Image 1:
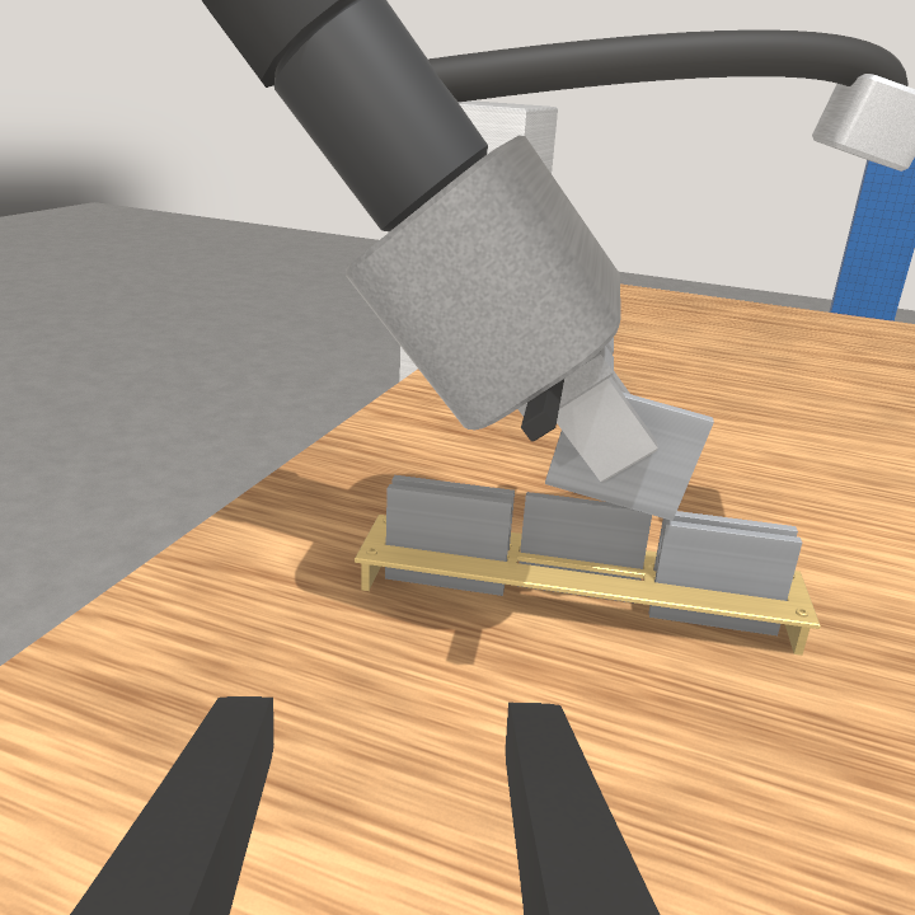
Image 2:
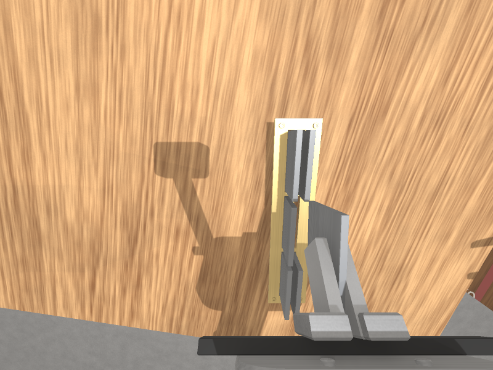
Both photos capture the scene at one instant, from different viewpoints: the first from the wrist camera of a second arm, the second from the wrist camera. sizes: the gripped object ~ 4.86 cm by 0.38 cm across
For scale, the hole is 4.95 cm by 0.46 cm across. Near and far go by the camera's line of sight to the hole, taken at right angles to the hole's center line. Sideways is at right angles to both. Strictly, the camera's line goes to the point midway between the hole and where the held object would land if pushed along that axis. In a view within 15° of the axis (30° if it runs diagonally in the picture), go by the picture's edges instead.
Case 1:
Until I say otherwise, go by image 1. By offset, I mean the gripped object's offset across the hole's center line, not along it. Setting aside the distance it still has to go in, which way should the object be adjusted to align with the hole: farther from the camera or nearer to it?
Farther
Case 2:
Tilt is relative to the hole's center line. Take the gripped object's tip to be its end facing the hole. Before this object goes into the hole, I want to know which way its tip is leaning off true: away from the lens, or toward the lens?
Away from the lens
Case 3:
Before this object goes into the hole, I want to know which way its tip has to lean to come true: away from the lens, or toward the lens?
Toward the lens
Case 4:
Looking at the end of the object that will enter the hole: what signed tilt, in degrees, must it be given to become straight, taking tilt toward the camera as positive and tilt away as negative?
2°
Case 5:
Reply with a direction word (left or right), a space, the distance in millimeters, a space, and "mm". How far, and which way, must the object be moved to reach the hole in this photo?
left 6.8 mm
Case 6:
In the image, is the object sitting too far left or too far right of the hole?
Right
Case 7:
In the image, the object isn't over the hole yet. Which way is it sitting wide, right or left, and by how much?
Right, 6.8 mm
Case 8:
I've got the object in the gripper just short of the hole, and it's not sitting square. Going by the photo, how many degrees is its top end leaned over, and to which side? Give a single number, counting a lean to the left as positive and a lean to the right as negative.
-10°
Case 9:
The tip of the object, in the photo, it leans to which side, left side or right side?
left
